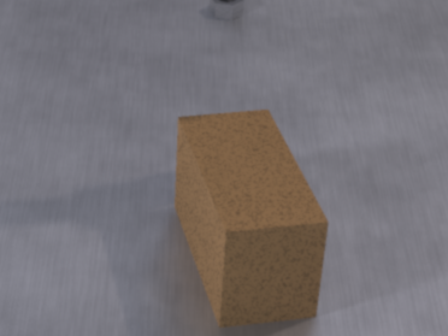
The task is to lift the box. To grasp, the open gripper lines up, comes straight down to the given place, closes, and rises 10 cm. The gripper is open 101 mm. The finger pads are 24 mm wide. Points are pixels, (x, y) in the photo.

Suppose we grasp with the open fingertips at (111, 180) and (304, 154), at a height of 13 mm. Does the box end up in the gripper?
No
